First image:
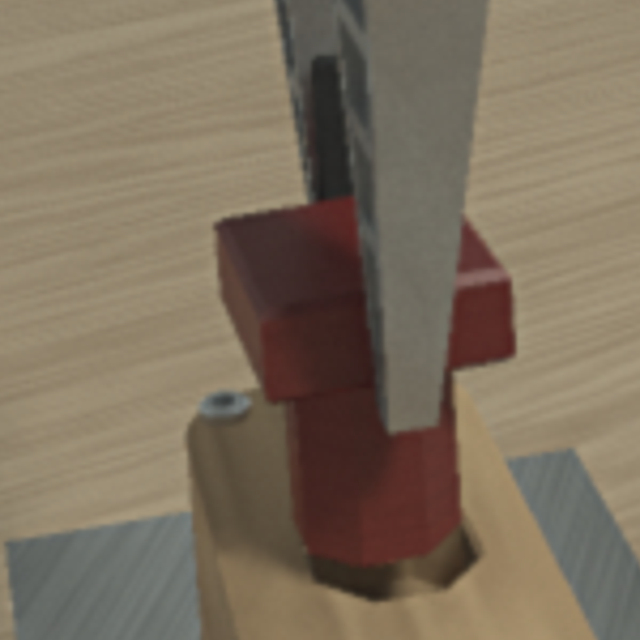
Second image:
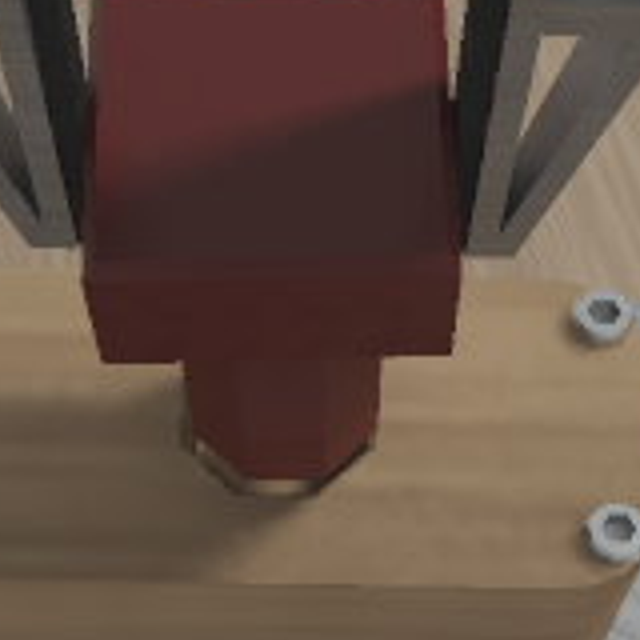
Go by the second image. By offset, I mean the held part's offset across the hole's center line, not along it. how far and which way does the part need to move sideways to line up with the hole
1 mm left

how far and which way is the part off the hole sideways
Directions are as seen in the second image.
1 mm right

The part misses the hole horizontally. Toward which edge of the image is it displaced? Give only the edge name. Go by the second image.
right

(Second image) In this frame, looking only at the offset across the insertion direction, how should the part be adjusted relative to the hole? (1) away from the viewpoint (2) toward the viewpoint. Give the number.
1

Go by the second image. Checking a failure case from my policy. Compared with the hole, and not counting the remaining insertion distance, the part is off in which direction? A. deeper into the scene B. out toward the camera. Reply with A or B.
B

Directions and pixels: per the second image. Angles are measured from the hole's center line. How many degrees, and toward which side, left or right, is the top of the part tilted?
2 degrees, left
